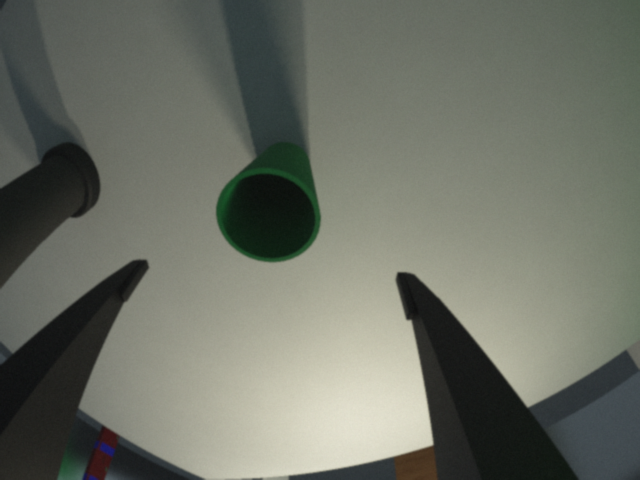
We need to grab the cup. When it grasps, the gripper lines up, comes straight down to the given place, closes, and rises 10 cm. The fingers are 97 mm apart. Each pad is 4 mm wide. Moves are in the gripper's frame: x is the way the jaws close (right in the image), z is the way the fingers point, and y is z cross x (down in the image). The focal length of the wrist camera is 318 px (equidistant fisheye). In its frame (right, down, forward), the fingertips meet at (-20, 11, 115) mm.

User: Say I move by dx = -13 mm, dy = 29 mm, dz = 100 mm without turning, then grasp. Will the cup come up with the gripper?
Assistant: Yes

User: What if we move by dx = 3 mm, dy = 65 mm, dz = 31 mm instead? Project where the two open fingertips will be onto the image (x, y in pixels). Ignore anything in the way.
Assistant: (204, 321) and (369, 330)

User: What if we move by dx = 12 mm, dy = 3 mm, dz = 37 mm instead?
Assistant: (203, 225) and (403, 233)
